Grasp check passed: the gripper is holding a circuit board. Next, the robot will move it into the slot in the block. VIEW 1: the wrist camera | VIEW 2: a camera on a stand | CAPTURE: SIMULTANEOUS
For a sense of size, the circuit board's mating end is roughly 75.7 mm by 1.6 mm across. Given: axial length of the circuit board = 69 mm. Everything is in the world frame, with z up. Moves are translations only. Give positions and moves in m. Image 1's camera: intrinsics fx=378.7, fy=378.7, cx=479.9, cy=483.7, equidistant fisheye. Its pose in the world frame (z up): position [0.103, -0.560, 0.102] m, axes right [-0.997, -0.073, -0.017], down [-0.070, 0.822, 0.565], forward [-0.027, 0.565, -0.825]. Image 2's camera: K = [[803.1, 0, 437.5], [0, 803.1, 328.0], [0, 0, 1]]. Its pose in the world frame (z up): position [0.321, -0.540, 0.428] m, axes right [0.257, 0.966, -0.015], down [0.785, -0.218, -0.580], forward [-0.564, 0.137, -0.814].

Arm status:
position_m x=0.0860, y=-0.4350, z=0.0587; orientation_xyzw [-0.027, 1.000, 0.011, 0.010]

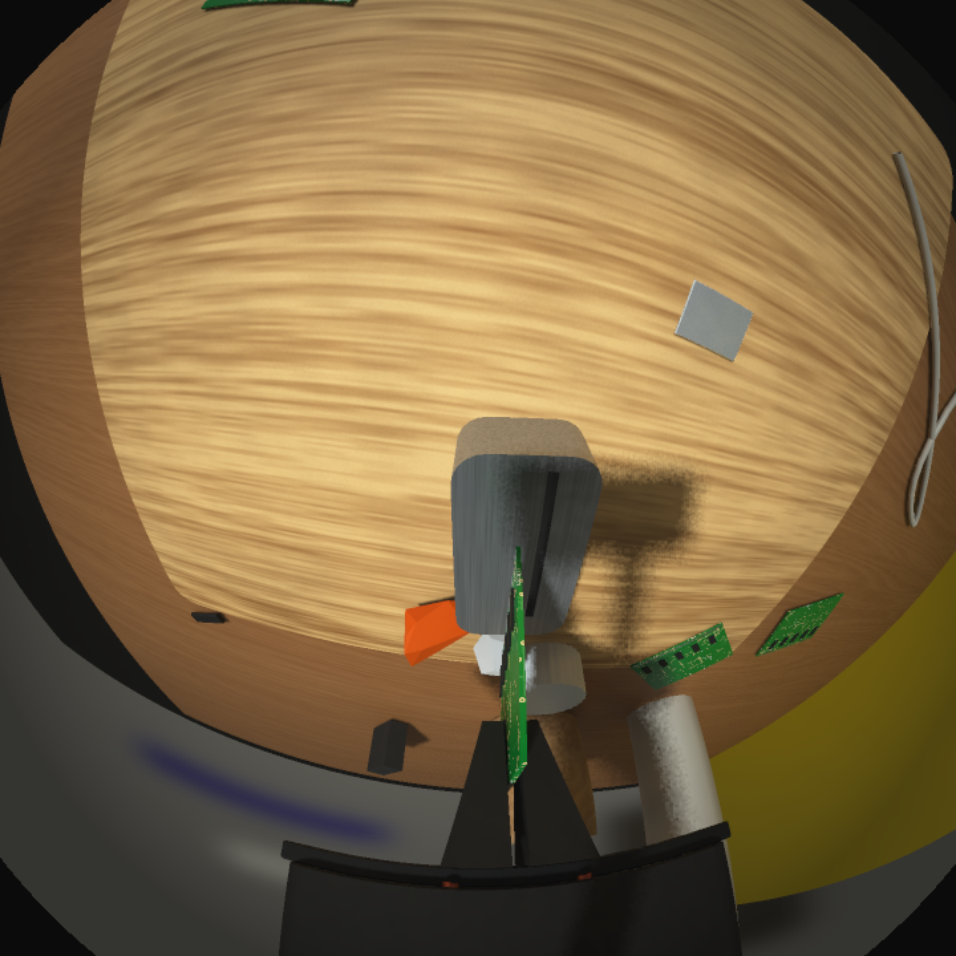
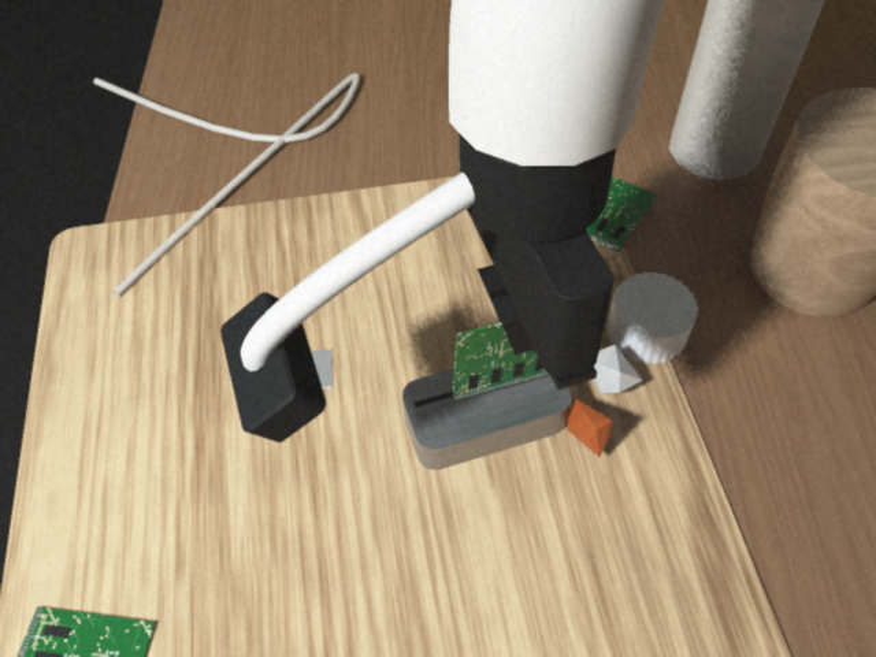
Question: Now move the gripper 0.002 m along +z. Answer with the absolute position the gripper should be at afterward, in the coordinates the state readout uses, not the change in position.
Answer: x=0.0860, y=-0.4350, z=0.0607

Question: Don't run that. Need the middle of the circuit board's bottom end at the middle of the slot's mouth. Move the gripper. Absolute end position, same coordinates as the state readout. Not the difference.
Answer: x=0.0764, y=-0.4554, z=0.0472
